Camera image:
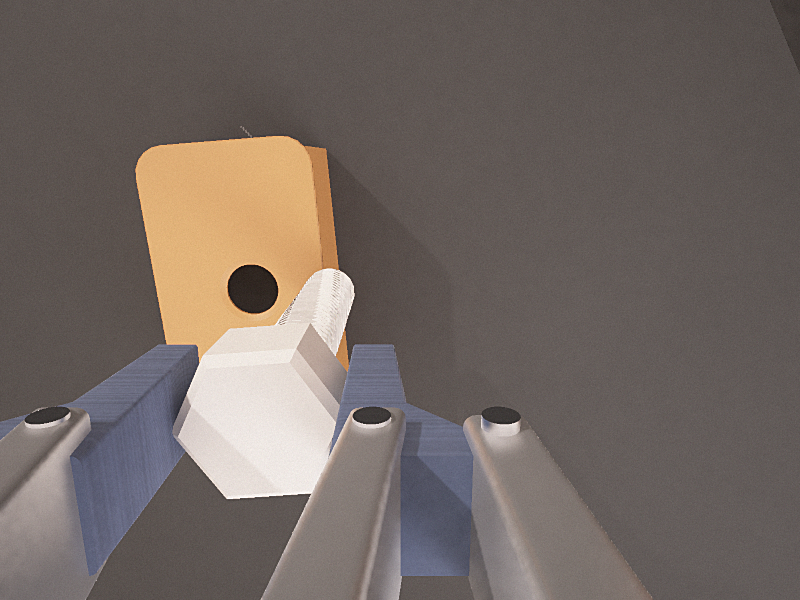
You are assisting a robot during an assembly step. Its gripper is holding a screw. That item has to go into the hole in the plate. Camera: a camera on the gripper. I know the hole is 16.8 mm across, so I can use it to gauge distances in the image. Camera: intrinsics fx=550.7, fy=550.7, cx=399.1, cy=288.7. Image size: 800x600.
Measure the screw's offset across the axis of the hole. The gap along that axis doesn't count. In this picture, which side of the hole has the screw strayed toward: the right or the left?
It has strayed toward the right.
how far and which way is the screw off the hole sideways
25.8 mm right
